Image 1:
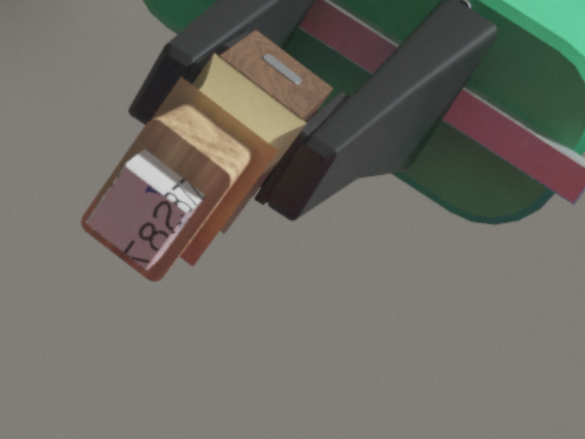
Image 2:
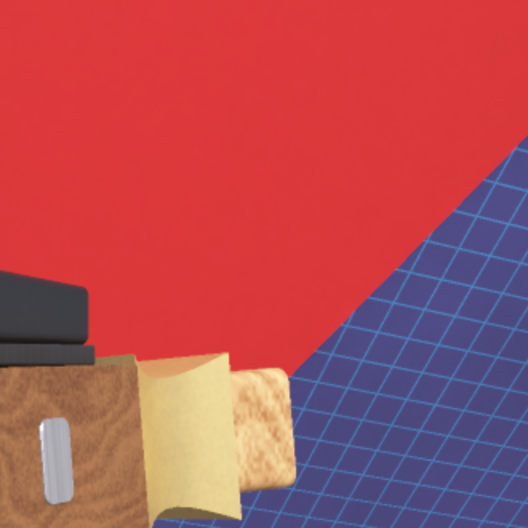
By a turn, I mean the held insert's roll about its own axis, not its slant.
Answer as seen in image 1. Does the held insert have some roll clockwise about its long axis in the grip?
yes
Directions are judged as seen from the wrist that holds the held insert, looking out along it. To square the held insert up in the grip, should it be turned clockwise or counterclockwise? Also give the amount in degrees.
5 deg clockwise
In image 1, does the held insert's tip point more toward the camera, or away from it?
toward
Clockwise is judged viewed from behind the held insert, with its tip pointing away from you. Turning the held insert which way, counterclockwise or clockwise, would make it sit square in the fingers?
clockwise
